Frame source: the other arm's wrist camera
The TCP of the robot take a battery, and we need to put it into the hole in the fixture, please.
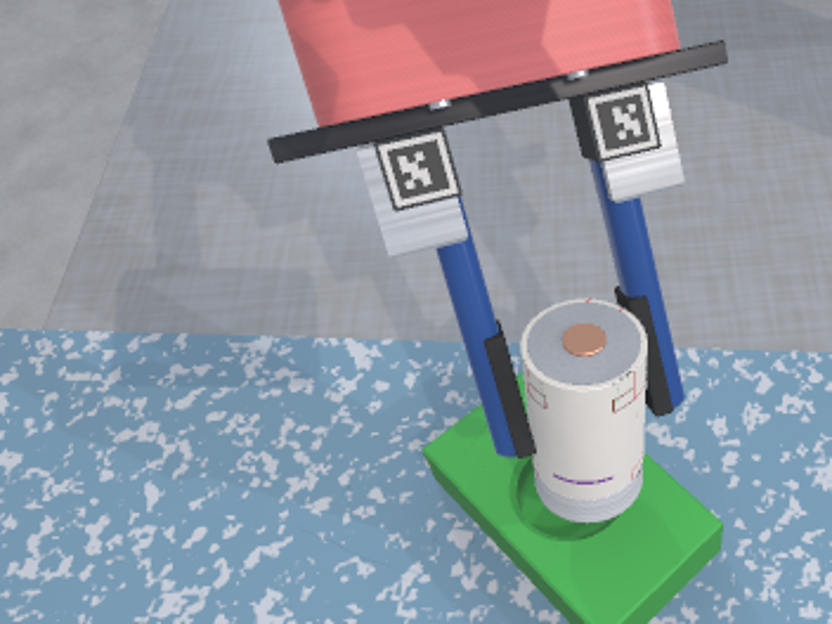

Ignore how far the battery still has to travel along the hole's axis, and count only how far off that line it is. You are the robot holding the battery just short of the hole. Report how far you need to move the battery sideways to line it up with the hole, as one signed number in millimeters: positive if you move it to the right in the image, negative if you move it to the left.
-6.3 mm
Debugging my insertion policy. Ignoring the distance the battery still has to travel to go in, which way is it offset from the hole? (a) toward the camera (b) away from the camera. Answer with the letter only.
a
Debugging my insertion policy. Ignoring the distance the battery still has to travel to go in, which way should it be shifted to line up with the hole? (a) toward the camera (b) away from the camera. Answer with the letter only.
b
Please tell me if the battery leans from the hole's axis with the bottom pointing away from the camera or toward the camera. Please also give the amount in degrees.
8.2° toward
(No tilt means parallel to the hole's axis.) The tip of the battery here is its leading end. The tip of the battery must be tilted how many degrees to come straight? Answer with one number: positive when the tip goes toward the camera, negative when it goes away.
-8.2°
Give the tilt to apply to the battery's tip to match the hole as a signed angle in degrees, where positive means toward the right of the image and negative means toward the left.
+4.5°
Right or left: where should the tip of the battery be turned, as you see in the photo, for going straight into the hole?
right
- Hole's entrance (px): (570, 484)
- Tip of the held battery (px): (589, 477)
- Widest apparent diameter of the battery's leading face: 107 px
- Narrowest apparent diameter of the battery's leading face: 88 px
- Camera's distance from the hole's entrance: 29.9 cm
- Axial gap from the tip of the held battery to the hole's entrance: 12.6 mm
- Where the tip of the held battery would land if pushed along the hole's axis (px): (592, 495)
